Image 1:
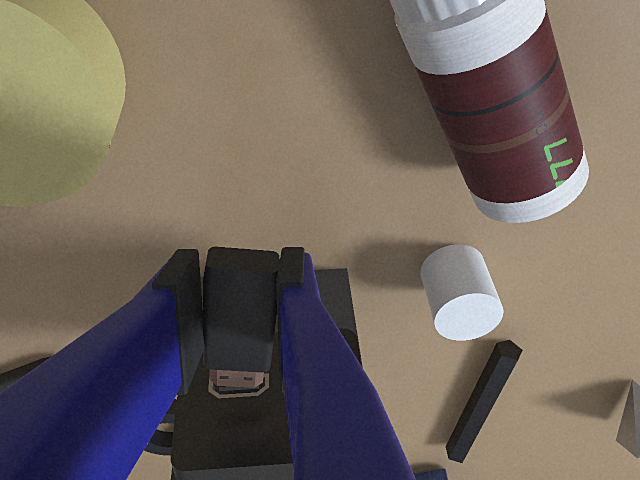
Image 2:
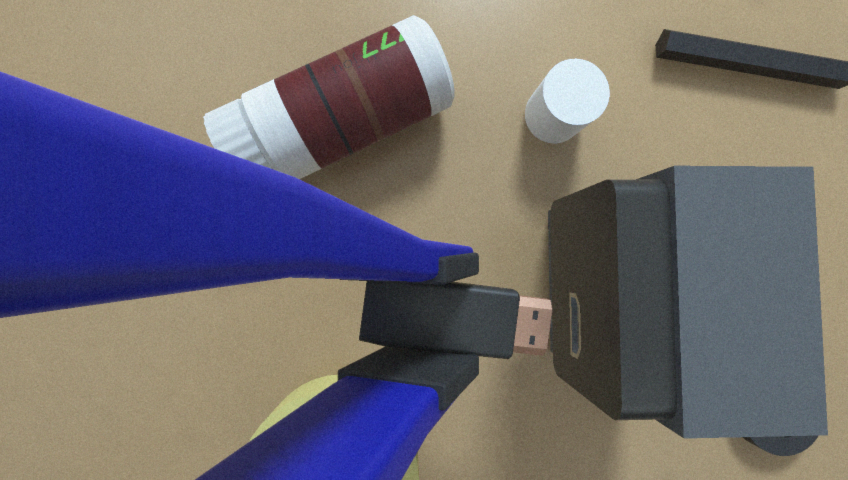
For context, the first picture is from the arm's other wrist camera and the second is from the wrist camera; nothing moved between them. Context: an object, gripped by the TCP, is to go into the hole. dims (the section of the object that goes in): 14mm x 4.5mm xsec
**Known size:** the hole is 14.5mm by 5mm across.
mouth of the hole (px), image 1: (238, 386)
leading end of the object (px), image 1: (236, 380)
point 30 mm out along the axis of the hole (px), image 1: (227, 313)
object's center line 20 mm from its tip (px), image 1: (239, 333)
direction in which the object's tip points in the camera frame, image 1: [-0.12, 0.71, 0.69]
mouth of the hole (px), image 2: (575, 325)
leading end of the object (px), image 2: (547, 327)
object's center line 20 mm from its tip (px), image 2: (469, 318)
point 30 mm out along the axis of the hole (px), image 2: (461, 326)
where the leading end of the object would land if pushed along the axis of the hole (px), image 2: (582, 327)
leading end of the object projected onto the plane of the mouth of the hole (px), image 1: (239, 400)
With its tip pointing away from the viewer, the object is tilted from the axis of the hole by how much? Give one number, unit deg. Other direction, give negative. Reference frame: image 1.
5
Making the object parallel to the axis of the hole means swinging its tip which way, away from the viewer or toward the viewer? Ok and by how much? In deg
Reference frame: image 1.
5° toward
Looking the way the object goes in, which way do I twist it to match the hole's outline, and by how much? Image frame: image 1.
Counterclockwise, 3°
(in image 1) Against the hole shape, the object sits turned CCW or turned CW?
CW
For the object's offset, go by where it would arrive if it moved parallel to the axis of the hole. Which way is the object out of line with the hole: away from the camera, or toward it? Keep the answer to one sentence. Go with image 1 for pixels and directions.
It is out of line toward the camera.
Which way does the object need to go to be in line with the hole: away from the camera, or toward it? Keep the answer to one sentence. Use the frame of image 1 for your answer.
It needs to go away from the camera.
